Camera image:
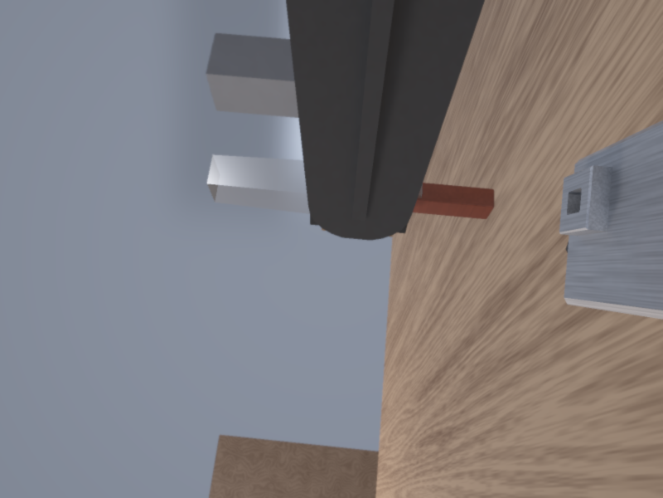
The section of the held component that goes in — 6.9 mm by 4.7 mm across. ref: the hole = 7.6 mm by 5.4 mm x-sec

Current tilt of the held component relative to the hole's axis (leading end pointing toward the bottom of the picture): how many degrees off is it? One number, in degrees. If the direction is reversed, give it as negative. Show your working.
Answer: Leading end at (490, 204)
50 mm back along its center line: (276, 184)
If it were straight, that would be at (276, 184)
The difference has a component of 0.0 px toward the top of the picture
At about 4.29 px/mm, that's 0.0 / 4.29 = 0.0 mm
Its tail end leans asin(0.0 / 50) = 0° that way
Answer: 0
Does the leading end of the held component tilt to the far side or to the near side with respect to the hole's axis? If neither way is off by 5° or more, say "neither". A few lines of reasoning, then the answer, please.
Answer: If it were straight, the held component would be seen about 77° from end-on
It's seen about 77° from end-on
Its tail end leans 77 - 77 = 0°
Answer: neither
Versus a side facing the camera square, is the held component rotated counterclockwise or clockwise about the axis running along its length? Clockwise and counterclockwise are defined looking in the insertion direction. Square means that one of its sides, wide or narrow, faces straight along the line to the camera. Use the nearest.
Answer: counterclockwise
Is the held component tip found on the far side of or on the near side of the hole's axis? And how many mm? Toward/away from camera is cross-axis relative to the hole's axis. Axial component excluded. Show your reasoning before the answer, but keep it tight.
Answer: Leading end at (490, 204), hole at (573, 201)
Gap along the axis ≈ 17.5 mm
Pushed straight in, it lands at (566, 211)
Its miss has a component of 6.4 px to the far side
Scale that way ≈ 1.63 px/mm
Offset = 6.4 / 1.63 = 3.9 mm
Answer: 3.9 mm to the far side
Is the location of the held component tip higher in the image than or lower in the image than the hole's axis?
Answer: lower
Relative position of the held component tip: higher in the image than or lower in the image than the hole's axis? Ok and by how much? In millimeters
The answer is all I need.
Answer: 2.4 mm lower
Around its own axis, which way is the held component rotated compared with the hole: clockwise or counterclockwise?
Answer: counterclockwise
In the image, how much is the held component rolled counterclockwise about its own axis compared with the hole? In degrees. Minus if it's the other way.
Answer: 19
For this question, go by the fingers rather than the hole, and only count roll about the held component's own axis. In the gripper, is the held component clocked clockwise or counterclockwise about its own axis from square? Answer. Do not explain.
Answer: clockwise
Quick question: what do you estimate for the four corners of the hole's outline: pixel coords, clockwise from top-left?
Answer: (568, 191), (581, 187), (579, 211), (566, 215)
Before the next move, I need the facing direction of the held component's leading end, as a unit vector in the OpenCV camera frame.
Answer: [1.00, 0.09, -0.03]
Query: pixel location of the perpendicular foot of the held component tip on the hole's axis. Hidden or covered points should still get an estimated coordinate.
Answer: (495, 194)
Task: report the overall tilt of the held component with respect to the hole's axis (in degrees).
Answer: 0
